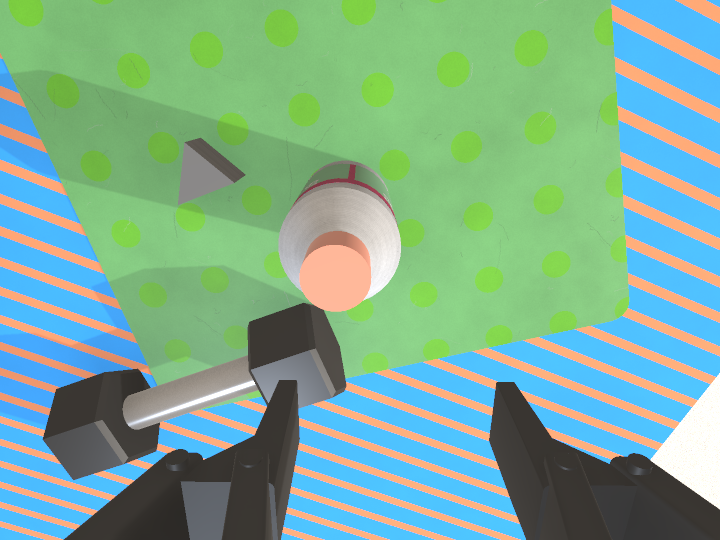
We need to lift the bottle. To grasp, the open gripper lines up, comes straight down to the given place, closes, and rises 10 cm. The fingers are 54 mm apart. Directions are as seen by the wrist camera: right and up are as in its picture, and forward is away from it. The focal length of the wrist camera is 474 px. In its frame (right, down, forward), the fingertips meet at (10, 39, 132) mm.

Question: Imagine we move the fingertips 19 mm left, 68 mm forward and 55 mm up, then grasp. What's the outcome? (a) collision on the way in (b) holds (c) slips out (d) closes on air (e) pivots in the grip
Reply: b

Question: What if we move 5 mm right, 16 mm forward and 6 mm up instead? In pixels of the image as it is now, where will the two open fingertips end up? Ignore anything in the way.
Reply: (320, 375) and (494, 377)

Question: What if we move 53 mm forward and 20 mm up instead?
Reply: (316, 319) and (454, 320)

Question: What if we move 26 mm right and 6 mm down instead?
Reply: (392, 432) and (586, 434)

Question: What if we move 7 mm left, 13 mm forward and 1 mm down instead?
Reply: (281, 401) and (458, 403)
